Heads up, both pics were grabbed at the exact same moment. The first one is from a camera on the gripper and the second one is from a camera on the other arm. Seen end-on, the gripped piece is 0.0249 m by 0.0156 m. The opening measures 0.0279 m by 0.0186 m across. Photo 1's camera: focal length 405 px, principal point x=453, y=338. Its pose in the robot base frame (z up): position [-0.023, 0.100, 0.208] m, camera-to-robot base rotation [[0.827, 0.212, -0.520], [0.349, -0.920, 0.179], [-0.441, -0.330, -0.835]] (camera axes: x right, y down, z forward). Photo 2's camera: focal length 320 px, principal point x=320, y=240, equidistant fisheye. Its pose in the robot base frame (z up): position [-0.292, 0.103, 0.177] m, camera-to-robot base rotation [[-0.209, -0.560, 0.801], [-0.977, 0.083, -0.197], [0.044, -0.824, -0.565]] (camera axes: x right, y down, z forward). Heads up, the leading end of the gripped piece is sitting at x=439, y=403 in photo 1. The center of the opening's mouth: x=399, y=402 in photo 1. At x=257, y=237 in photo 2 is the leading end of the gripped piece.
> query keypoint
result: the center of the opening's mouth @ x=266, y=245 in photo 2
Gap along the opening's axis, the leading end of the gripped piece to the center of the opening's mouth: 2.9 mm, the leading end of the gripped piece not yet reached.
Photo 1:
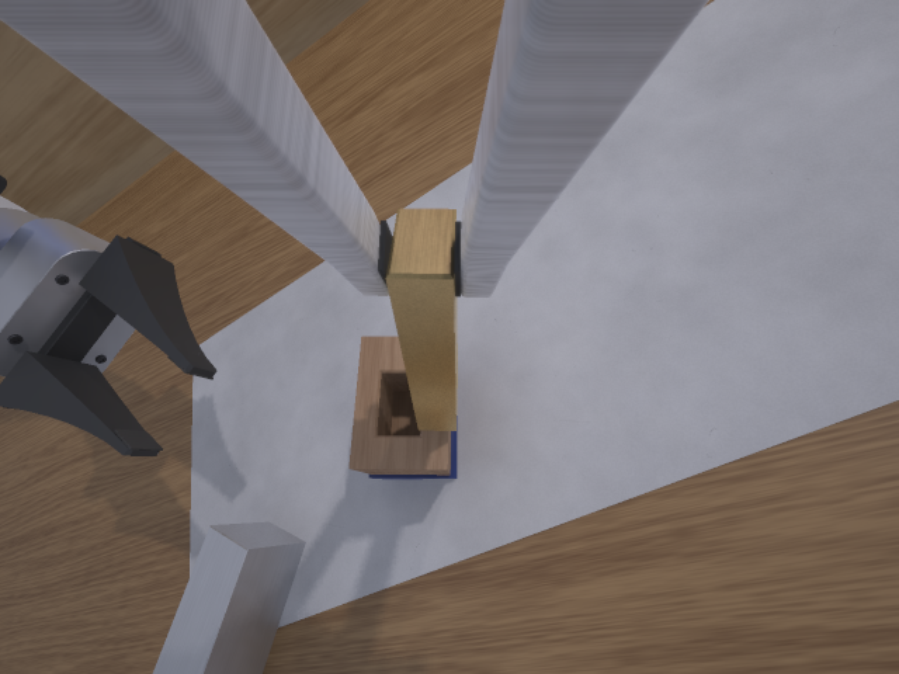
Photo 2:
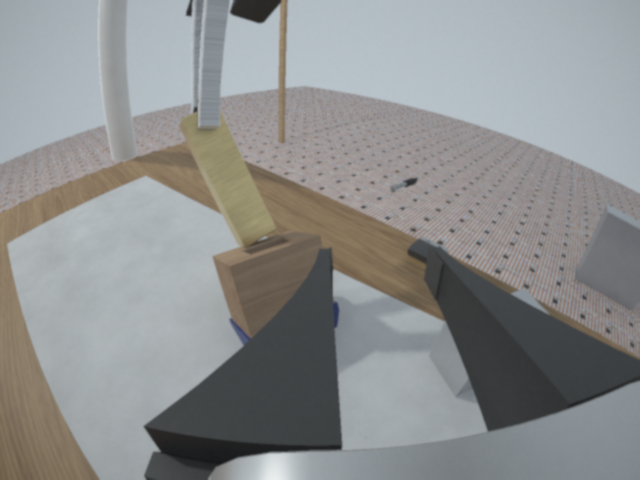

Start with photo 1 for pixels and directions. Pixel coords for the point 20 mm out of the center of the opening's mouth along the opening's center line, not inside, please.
x=392, y=391

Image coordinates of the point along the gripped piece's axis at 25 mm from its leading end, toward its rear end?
x=436, y=374

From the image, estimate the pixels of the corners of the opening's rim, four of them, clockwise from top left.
x=381, y=372, x=422, y=372, x=420, y=435, x=376, y=435

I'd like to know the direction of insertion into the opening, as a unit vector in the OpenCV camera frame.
[0.02, 0.36, 0.93]

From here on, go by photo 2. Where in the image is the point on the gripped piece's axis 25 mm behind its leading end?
x=240, y=204

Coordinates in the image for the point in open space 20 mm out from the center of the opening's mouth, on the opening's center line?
x=259, y=214

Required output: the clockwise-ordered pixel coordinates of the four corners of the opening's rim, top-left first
x=241, y=250, x=280, y=237, x=292, y=239, x=251, y=253

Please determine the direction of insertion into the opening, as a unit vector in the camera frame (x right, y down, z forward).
[0.20, 0.95, 0.23]

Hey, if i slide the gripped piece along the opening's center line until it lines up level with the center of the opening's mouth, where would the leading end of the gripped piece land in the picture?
x=258, y=241

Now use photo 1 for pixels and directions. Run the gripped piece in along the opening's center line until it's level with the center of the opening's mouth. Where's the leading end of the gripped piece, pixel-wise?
x=439, y=405

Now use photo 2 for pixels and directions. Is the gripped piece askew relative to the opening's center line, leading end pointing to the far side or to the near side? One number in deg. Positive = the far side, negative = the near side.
+4

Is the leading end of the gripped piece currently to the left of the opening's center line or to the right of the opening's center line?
Left

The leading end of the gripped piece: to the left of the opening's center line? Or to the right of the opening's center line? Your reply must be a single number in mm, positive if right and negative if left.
-4.8

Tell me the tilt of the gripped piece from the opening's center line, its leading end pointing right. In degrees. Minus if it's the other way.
+13

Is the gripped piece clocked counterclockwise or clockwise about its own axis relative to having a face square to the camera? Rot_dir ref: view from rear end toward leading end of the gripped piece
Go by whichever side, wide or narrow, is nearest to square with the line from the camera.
Counterclockwise

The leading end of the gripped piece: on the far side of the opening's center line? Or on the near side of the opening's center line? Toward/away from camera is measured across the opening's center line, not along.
Far side

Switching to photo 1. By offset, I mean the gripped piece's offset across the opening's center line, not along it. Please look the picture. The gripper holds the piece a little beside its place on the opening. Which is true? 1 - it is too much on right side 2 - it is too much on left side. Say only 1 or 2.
1
